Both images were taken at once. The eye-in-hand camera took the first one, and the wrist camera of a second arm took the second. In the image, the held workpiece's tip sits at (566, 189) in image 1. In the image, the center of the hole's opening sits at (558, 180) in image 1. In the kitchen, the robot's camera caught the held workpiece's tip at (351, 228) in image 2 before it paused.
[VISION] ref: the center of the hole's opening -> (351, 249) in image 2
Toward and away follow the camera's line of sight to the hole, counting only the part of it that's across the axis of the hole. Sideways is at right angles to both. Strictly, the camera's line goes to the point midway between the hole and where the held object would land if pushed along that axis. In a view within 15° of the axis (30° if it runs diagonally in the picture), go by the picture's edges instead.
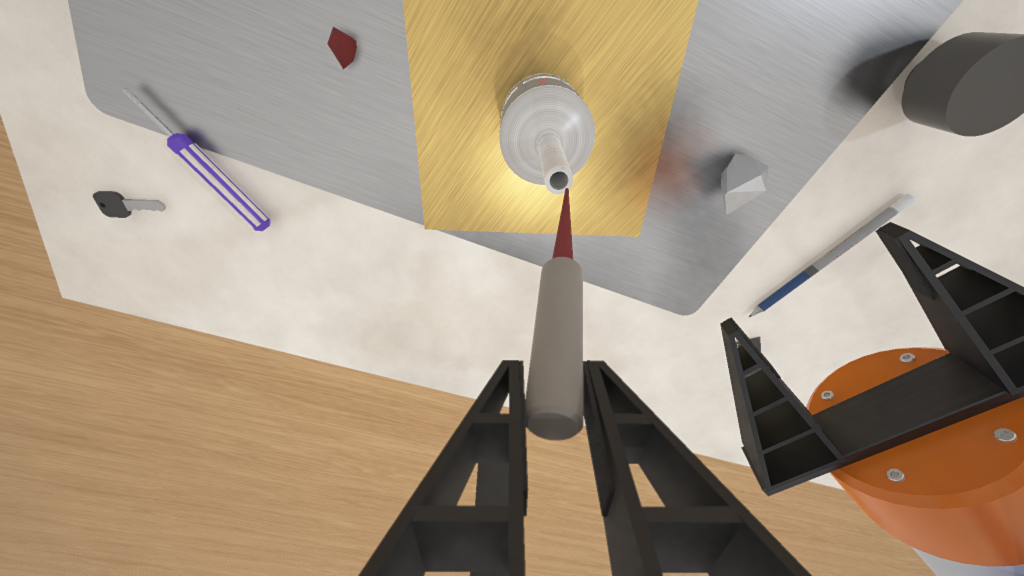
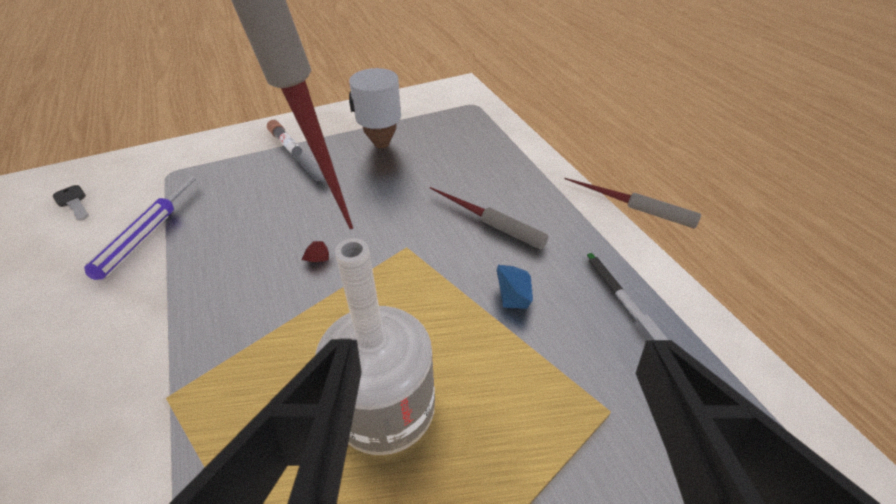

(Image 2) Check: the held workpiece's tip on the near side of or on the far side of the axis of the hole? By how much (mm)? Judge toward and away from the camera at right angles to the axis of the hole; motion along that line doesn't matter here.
1.5 mm to the near side
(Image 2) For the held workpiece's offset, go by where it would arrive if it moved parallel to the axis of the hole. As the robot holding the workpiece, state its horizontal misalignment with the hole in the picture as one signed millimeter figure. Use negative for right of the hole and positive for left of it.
-1.4 mm
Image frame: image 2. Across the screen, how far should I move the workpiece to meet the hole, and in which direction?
1.4 mm to the left
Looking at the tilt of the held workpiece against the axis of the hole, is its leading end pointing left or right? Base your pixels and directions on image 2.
right
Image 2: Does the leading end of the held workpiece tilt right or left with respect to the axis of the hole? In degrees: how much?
8° right
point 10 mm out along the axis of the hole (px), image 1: (561, 189)
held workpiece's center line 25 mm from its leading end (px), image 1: (564, 222)
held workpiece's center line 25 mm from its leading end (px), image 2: (326, 167)
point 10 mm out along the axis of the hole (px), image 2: (347, 229)
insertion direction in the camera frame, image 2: [0.01, 0.70, 0.71]
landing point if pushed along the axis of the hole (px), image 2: (356, 251)
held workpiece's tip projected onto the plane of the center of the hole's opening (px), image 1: (563, 179)
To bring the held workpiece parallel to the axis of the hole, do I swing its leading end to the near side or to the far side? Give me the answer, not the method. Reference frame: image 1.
far side
